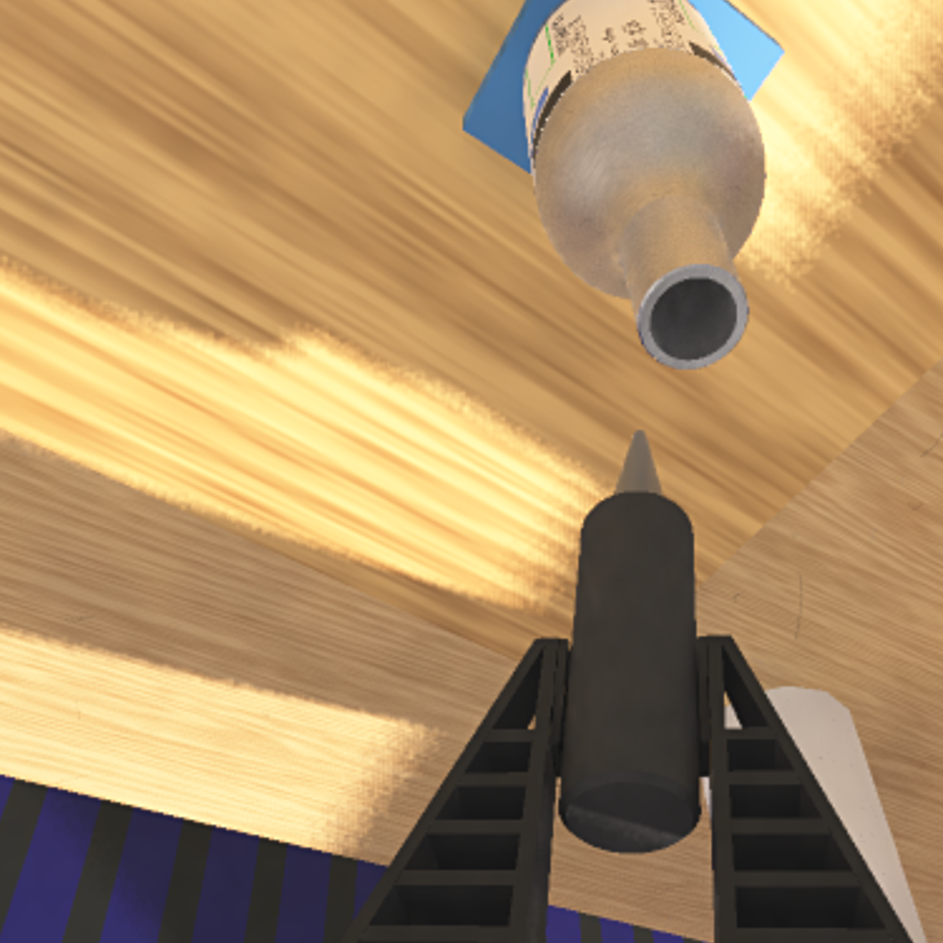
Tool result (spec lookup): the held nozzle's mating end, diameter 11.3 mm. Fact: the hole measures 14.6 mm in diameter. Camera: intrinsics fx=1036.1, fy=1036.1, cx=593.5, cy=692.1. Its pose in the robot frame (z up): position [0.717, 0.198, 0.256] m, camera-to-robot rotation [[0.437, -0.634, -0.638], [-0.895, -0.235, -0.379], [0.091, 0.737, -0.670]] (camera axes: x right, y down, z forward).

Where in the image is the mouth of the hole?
[693, 320]

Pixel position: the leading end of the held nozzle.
[639, 435]

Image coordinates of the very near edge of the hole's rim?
[684, 279]

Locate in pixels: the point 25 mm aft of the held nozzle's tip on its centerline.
[637, 530]

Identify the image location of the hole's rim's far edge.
[702, 358]

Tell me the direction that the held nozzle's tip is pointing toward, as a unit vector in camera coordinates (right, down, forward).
[0.05, -0.75, 0.66]

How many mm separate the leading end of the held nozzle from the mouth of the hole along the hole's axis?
6.6 mm

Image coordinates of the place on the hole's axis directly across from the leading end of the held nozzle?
[699, 340]

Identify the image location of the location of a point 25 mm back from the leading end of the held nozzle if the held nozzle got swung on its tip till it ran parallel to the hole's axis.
[659, 527]

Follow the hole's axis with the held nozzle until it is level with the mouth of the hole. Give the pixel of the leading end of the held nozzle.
[635, 414]

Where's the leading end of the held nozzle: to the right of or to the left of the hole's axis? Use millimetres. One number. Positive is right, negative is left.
-13.5

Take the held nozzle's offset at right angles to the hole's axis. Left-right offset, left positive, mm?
13.5 mm

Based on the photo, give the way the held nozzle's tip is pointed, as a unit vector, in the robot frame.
[0.08, -0.11, -0.99]

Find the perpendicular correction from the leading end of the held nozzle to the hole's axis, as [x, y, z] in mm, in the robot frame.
[19.6, -0.6, 0.0]

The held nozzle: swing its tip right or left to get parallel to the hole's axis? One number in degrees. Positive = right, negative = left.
-8

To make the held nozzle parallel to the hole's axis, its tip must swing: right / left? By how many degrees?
left, 8°

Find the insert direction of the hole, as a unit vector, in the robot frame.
[0.00, 0.00, -1.00]

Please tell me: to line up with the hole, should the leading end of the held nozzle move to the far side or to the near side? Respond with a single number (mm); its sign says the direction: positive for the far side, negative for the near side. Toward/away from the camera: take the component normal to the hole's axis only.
-14.2

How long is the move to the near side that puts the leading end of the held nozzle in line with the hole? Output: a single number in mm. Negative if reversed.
14.2

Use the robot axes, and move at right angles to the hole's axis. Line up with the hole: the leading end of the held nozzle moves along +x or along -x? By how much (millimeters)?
+x, 19.6 mm

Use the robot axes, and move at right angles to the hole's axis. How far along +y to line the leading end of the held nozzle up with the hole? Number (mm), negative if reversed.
-0.6
